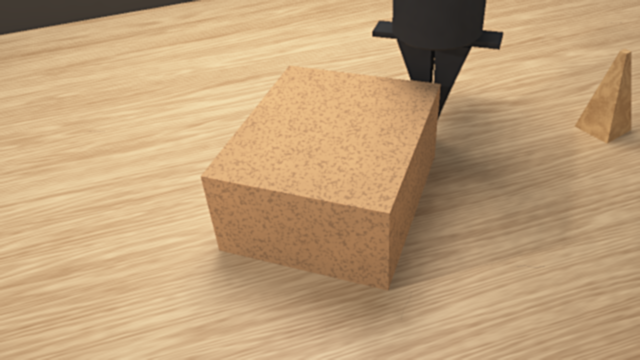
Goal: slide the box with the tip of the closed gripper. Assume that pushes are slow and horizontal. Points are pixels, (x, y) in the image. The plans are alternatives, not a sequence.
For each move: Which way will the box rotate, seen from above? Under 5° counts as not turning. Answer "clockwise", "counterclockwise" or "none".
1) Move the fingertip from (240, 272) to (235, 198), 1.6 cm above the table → clockwise
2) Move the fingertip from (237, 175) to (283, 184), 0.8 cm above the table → none
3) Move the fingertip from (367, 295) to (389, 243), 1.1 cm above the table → counterclockwise
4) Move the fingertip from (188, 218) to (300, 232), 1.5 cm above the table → counterclockwise
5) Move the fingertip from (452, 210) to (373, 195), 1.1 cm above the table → none
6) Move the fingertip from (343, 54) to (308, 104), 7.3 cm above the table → counterclockwise
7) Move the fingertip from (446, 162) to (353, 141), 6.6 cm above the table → none
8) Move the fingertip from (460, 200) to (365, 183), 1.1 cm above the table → counterclockwise
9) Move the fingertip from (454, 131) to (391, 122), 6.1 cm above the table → counterclockwise
